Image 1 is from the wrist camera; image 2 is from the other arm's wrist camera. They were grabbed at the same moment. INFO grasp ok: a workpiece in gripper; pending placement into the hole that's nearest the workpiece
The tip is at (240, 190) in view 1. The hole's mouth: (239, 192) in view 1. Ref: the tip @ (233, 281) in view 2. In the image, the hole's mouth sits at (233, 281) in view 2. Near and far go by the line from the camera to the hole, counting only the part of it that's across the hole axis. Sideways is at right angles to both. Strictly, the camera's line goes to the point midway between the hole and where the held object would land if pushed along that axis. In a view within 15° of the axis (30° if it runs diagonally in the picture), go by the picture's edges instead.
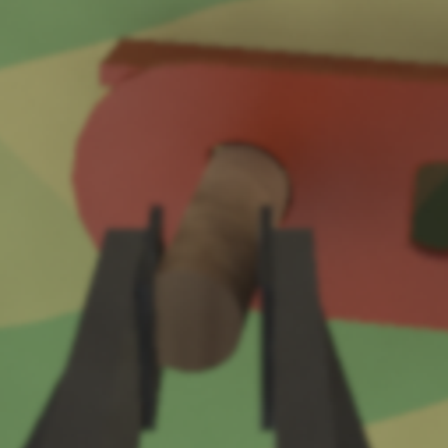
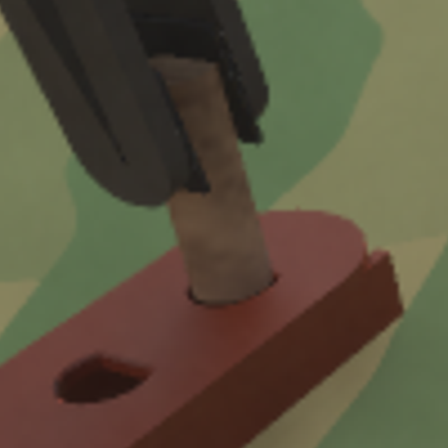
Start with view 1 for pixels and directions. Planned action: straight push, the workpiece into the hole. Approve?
Yes. It's lined up and straight, so slide it straight in.
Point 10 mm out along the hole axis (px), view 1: (226, 223)
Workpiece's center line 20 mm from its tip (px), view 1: (213, 255)
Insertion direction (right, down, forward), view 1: [0.14, -0.46, 0.87]
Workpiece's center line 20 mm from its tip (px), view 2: (201, 170)
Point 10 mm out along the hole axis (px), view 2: (217, 226)
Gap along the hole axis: 0 mm
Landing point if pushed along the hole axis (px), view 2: (234, 282)
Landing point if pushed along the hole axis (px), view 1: (240, 189)
